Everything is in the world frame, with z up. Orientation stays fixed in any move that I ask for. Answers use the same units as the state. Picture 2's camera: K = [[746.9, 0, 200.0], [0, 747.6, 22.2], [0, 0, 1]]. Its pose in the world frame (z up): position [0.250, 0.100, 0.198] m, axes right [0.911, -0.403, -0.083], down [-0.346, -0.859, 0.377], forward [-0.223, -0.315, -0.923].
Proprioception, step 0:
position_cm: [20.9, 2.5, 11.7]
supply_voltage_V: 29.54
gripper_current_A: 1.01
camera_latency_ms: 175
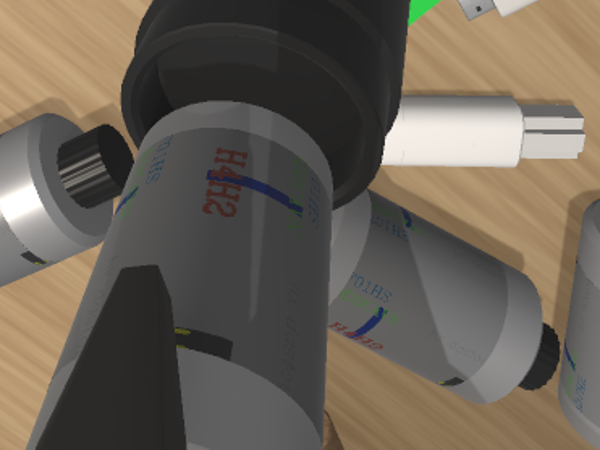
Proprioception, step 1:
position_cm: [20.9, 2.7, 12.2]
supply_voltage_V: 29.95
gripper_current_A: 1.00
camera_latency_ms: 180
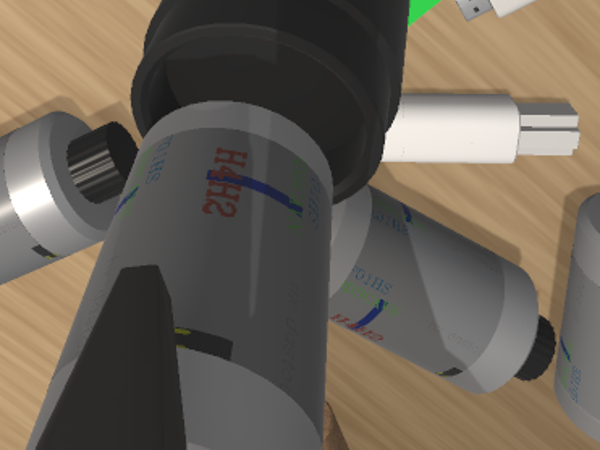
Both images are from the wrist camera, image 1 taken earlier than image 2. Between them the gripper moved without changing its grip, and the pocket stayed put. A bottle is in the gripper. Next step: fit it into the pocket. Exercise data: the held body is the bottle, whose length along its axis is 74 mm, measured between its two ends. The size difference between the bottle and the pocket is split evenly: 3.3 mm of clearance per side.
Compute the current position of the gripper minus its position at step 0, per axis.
[0.0, 0.2, 0.5]

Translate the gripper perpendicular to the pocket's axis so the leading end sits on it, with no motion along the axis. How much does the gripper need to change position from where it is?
[0.2, 0.2, 0.1]
